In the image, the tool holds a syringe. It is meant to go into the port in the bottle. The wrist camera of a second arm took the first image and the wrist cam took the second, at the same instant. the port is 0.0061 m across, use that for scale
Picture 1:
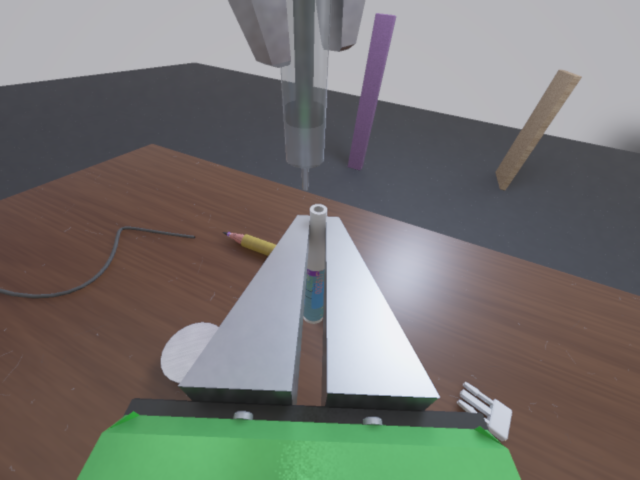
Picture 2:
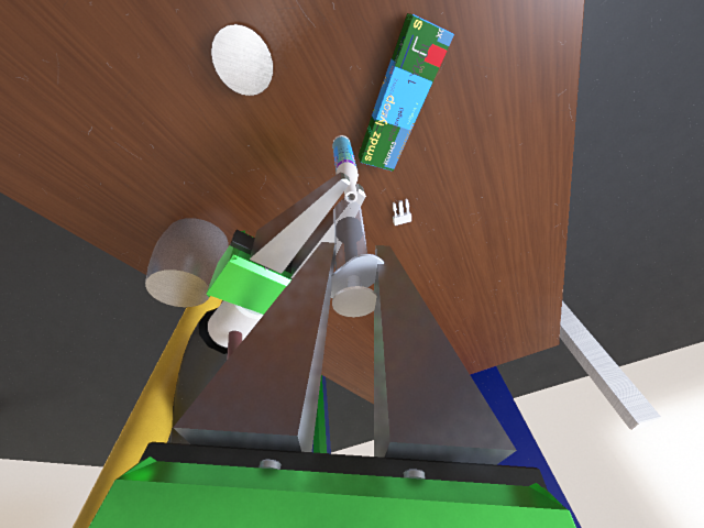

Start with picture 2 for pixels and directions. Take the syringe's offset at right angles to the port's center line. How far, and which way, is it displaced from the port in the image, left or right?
4 mm left
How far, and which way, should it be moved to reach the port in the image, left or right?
4 mm right
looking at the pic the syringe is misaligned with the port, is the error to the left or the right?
to the left
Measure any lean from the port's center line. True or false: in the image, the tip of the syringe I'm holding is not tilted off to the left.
True
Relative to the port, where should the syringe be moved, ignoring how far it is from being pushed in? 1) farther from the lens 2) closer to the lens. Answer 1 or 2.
1
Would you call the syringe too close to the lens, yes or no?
Yes
